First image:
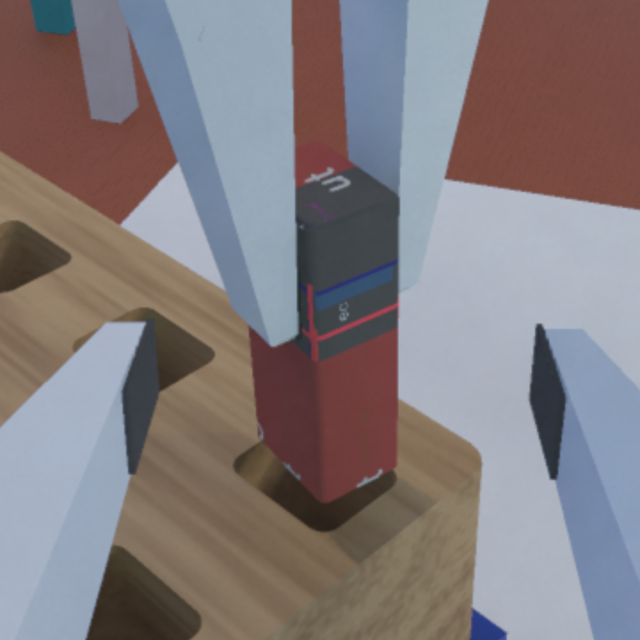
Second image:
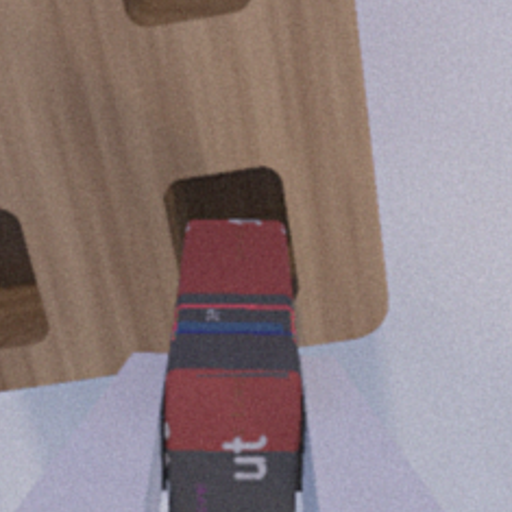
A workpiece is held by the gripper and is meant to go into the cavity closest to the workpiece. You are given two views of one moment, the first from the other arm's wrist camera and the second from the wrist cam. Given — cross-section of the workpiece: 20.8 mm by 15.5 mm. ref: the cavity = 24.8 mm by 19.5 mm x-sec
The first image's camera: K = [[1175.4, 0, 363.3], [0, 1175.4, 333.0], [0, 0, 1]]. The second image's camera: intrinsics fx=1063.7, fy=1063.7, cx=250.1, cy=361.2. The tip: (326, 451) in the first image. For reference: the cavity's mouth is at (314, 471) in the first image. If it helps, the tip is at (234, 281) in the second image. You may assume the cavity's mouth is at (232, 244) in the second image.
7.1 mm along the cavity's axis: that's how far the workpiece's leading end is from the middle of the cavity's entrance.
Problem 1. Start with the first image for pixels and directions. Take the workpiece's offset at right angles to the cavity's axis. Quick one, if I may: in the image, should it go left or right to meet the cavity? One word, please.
left
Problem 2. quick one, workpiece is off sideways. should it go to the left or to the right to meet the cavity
to the left
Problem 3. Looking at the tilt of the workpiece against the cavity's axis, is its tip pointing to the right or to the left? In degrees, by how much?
0°
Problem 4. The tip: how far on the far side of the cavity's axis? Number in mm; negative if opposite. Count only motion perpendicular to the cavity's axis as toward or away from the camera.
-3
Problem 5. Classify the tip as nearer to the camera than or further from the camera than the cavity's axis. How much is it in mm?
3 mm nearer
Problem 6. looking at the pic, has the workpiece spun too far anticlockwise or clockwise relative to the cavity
clockwise
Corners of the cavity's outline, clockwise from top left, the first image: (224, 464), (306, 411), (405, 477), (323, 538)
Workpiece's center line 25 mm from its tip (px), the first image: (321, 333)
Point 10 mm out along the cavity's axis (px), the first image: (312, 428)
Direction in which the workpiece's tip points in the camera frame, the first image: [0.01, 0.79, 0.61]
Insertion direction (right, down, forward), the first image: [0.01, 0.79, 0.61]
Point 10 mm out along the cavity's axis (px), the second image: (232, 267)
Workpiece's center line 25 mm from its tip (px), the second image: (234, 349)
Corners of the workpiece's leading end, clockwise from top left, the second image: (189, 222), (281, 223), (277, 337), (190, 336)
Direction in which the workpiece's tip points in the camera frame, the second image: [-0.01, -0.45, 0.89]
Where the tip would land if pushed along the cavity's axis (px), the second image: (235, 264)
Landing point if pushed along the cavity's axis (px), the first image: (327, 481)
